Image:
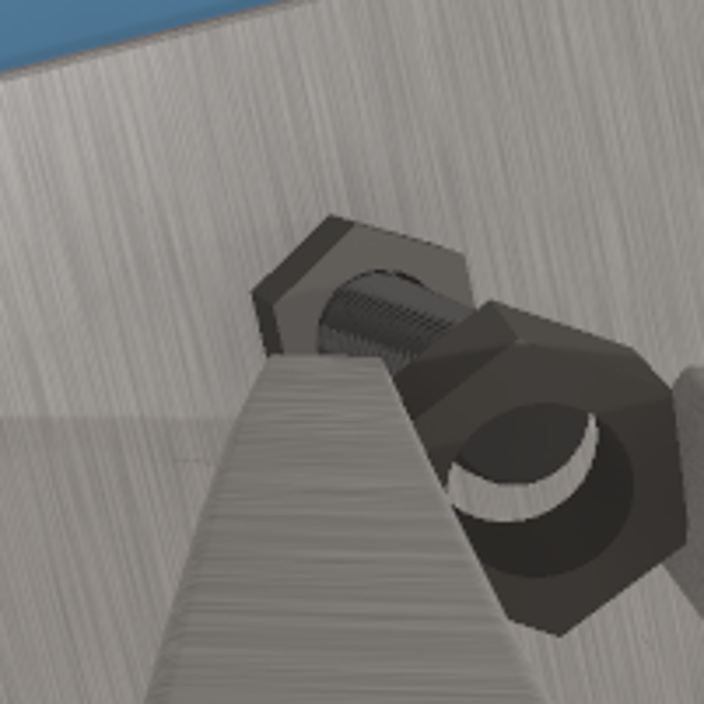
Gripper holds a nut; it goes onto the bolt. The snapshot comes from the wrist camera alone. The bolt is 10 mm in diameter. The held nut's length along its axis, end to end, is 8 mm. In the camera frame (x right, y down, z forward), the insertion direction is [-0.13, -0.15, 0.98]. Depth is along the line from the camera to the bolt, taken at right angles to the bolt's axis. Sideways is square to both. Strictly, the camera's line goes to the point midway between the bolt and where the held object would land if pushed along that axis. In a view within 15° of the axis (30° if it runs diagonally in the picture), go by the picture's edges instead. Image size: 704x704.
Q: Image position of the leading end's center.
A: [509, 440]
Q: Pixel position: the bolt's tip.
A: [519, 413]
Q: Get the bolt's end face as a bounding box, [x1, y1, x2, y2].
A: [447, 340, 591, 486]
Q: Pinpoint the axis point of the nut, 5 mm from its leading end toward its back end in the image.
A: [527, 469]
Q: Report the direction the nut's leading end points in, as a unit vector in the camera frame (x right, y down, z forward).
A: [0.02, -0.27, 0.96]
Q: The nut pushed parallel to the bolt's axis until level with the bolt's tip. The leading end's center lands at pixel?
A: [484, 425]
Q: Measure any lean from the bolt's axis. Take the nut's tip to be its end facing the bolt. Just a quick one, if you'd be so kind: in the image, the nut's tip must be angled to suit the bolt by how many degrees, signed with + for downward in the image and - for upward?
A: +10°
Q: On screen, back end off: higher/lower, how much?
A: Lower, 10°
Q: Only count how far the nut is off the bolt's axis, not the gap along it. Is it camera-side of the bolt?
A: Yes.
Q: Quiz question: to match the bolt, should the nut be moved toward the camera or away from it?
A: Away from it
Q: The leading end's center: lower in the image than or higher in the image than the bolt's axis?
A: Lower
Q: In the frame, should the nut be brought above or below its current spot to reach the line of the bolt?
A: Above
